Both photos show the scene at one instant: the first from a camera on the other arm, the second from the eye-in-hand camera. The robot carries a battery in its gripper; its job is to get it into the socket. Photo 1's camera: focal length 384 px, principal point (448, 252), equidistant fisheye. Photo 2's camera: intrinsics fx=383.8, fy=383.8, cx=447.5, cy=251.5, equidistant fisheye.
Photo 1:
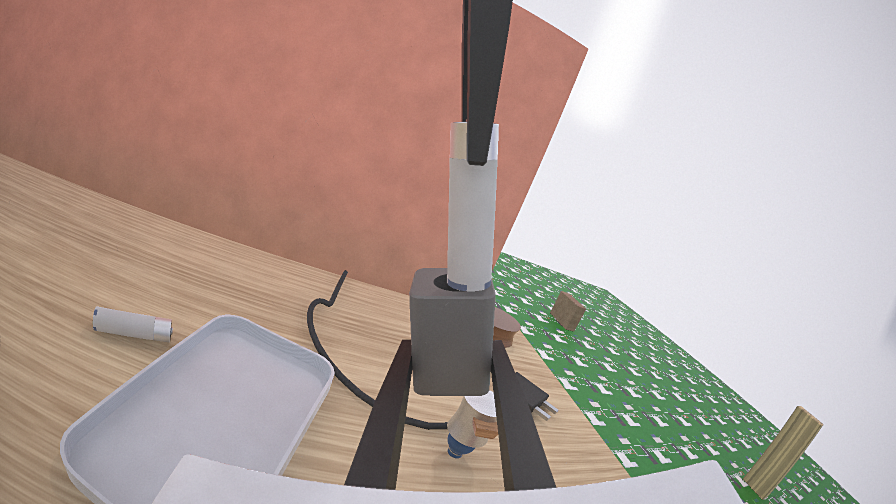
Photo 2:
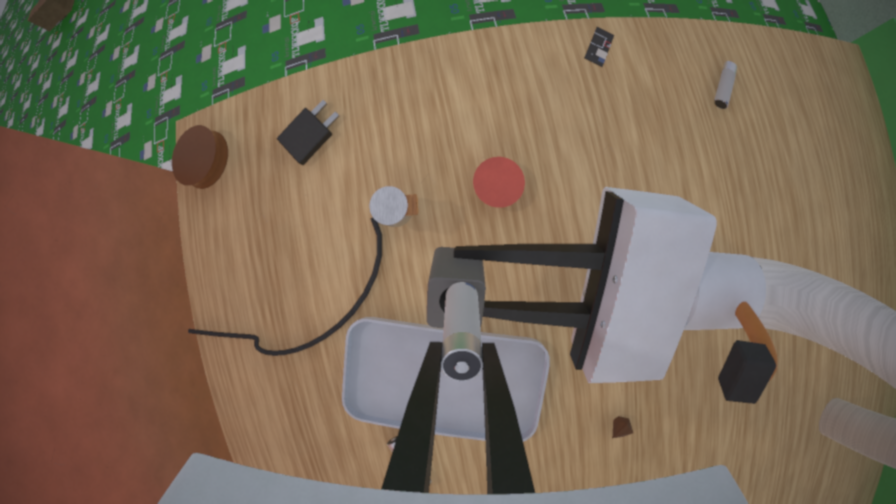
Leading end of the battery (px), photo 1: (469, 283)
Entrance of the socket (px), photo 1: (458, 281)
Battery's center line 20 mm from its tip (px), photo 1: (470, 237)
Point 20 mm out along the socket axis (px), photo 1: (459, 235)
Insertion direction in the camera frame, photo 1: [0.00, 0.95, 0.30]
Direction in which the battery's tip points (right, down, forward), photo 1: [-0.02, 0.95, 0.31]
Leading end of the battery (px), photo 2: (461, 295)
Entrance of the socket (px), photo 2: (457, 301)
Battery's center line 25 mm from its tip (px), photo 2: (461, 318)
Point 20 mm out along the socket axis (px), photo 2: (456, 320)
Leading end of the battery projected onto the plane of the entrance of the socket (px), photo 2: (461, 295)
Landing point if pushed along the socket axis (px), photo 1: (469, 284)

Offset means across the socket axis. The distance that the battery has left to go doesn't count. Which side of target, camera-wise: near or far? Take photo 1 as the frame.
Near.

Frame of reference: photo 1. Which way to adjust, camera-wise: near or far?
Far.

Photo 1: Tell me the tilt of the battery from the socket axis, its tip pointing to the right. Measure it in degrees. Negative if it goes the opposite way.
-1
